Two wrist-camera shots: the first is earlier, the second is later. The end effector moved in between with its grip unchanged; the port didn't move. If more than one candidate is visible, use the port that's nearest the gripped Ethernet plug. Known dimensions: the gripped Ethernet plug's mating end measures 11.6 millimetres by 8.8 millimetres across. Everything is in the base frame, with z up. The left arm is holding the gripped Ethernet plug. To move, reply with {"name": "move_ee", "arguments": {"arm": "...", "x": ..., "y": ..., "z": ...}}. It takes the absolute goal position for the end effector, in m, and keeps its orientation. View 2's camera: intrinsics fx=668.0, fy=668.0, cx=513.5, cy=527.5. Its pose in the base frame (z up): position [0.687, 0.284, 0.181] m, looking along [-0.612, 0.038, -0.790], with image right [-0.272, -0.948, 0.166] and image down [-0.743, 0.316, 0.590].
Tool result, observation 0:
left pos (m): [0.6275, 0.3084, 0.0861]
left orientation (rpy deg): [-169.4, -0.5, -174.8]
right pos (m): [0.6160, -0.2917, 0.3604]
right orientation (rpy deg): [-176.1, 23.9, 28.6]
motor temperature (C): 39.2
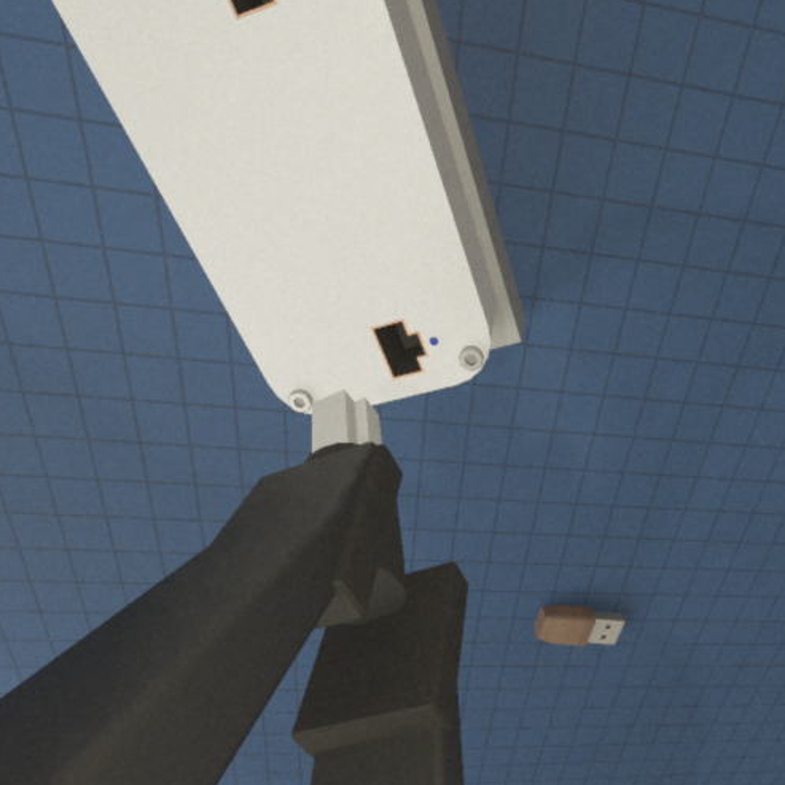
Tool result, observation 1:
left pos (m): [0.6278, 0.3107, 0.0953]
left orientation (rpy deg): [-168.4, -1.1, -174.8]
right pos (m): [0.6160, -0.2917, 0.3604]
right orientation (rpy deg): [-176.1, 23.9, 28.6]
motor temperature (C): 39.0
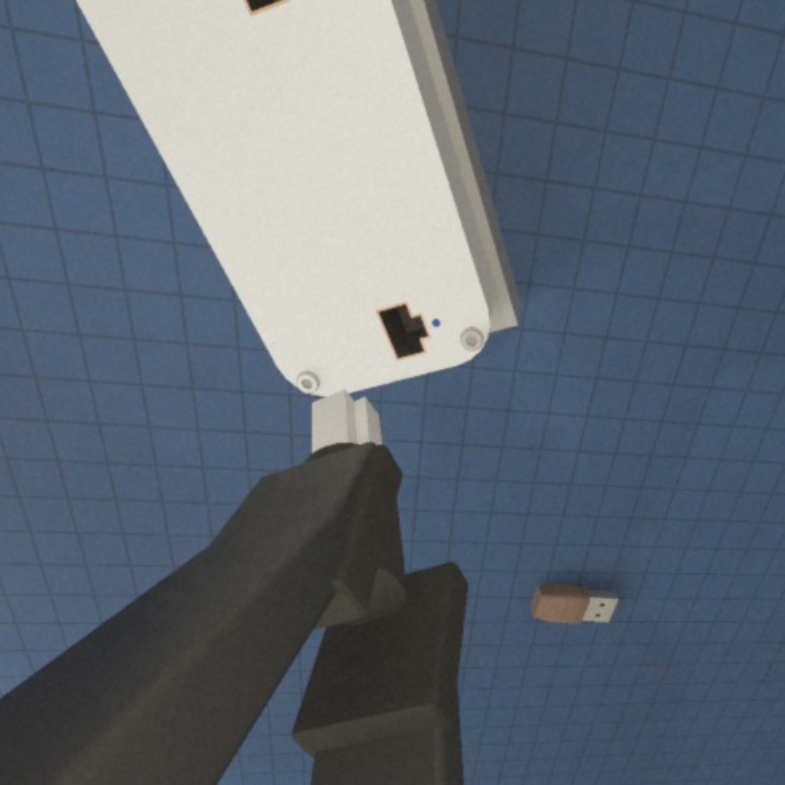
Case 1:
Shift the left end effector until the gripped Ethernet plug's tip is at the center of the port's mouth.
{"name": "move_ee", "arguments": {"arm": "left", "x": 0.6263, "y": 0.2990, "z": 0.0586}}

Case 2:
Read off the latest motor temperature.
39.0 C

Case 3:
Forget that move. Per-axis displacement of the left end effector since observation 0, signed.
[0.0003, 0.0023, 0.0092]
